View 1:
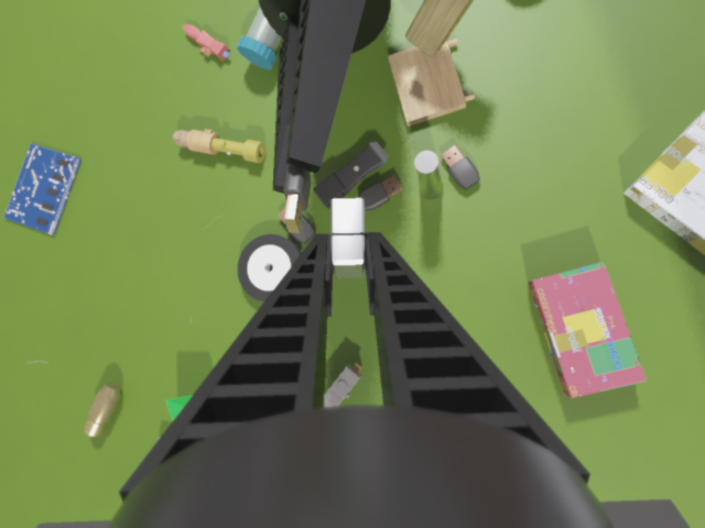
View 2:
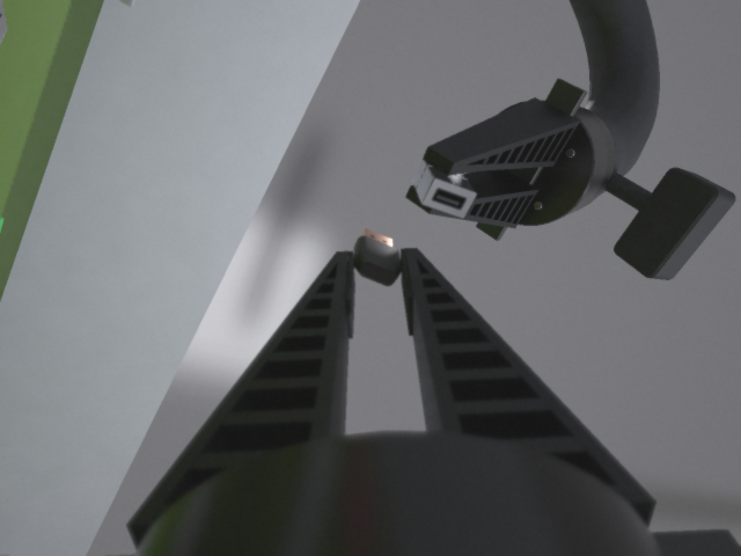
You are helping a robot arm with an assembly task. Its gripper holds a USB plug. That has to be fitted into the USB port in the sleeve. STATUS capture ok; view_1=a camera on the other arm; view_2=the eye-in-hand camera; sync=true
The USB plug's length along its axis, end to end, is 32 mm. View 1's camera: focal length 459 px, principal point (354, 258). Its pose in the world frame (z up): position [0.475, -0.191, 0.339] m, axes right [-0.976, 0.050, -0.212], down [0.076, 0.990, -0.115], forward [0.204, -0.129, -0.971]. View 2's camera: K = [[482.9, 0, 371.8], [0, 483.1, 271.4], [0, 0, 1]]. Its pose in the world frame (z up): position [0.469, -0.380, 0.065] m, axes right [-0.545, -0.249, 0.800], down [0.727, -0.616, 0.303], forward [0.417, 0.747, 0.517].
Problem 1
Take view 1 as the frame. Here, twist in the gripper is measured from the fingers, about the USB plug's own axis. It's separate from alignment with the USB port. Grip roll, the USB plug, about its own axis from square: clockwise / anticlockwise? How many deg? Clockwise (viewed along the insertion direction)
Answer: Clockwise, 27 degrees
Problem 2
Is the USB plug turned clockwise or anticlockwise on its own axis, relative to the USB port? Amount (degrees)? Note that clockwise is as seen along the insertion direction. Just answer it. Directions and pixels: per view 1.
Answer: Clockwise, 3 degrees
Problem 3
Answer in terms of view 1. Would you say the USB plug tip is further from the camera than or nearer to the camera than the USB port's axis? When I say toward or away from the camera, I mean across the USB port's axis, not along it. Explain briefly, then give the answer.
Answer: View 1: leading end at (291, 226), USB port at (348, 209)
View 2: leading end at (376, 238), USB port at (449, 199)
Let g be the gap along the axis, d the offset away from view 1's camera, and s the offset to the right in view 1
s ≈ -22.0 mm
In view 1 it looks -7.0 mm out along the axis: 0.91 g - 0.41 d - 0.03 s = -7.0
In view 2 it looks -32.1 mm across the axis (right is positive): -0.7 d + 0.72 s = -32.1
Solving: g = 2.0 mm, d = 23.2 mm
=> Further
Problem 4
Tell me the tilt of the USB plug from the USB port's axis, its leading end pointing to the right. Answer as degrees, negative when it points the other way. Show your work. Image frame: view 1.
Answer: Leading end at (291, 226)
20 mm back along its center line: (298, 185)
If it were straight, that would be at (293, 183)
The difference has a component of 4.5 px to the right
At about 2.34 px/mm, that's 4.5 / 2.34 = 1.9 mm
Its rear end leans asin(1.9 / 20) = 5° that way, so its leading end points to the left
=> -5
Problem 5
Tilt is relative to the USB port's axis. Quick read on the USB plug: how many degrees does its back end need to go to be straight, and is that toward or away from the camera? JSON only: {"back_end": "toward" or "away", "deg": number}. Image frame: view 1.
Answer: {"back_end": "toward", "deg": 6}
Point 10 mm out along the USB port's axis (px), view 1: (348, 184)
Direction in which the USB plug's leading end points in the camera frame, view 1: [-0.08, 0.90, -0.42]
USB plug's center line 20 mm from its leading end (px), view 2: (377, 259)
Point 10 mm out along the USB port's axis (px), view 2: (455, 210)
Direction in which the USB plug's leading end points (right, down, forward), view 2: [-0.01, -0.44, 0.90]
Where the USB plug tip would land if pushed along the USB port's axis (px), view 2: (375, 235)
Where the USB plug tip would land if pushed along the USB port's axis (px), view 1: (291, 231)
